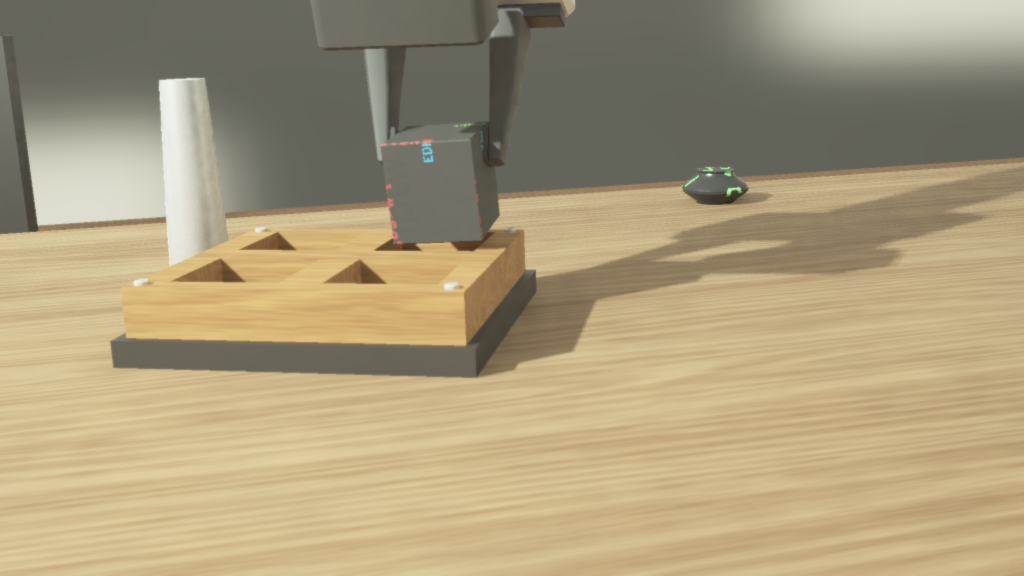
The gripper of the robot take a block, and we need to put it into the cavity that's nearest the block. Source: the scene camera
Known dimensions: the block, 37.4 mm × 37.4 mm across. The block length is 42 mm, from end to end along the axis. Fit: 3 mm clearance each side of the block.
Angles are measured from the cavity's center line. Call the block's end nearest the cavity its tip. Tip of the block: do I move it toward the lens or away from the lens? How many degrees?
Toward the lens, 5°

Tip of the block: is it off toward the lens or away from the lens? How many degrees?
Away from the lens, 5°

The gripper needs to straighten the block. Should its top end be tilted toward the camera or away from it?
away

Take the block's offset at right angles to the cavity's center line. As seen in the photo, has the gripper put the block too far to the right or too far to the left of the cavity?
It has put it too far to the right.

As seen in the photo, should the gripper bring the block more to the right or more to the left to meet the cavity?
It should bring it more to the left.

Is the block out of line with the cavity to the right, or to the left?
right

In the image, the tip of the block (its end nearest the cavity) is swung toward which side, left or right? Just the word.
right
